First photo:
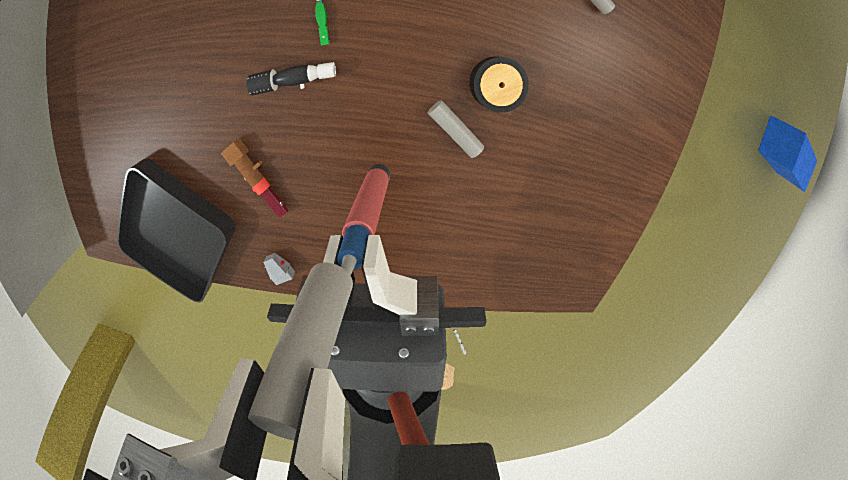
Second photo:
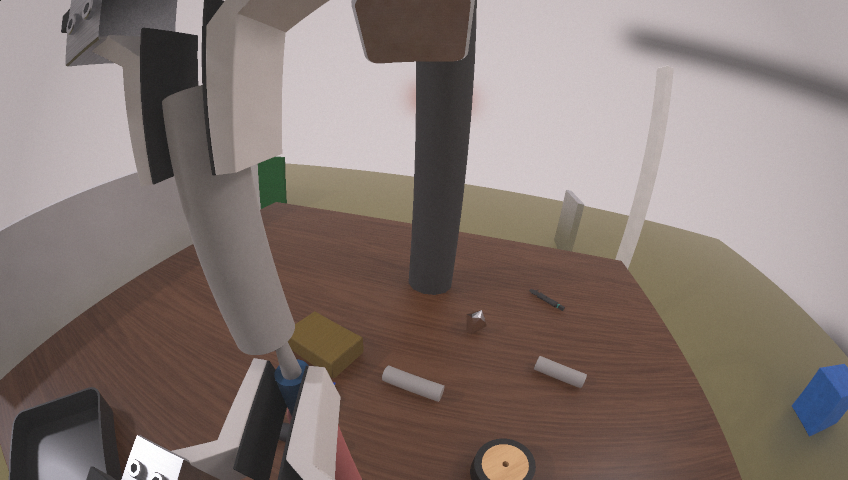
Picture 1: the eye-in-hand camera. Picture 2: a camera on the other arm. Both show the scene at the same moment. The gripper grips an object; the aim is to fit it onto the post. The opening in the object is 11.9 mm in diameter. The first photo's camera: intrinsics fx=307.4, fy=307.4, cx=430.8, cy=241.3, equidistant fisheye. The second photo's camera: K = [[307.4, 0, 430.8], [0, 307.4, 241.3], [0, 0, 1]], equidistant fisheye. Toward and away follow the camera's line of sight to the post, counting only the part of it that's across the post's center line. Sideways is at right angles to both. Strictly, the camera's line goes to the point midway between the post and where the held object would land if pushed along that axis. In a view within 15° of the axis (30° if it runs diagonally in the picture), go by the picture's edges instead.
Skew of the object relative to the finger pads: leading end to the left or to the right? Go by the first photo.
right

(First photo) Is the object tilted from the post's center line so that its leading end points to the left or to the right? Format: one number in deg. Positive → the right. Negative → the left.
2

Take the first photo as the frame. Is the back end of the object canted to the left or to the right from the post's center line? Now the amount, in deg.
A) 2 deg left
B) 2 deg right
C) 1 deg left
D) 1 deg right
A

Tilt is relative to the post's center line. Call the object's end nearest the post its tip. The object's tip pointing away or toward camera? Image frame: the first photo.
toward
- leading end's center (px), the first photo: [331, 279]
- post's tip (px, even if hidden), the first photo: [343, 280]
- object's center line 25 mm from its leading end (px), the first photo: [308, 338]
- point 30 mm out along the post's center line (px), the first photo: [322, 352]
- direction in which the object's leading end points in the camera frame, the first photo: [0.04, -0.59, 0.81]
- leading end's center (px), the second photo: [265, 333]
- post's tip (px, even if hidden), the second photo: [279, 339]
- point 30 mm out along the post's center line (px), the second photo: [245, 213]
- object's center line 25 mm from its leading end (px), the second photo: [229, 235]
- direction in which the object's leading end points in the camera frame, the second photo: [0.06, 0.90, 0.42]
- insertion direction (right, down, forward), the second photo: [0.00, 0.92, 0.40]
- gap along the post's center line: 1 mm
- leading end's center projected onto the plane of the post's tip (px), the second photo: [266, 335]
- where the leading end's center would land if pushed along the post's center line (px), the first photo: [331, 278]
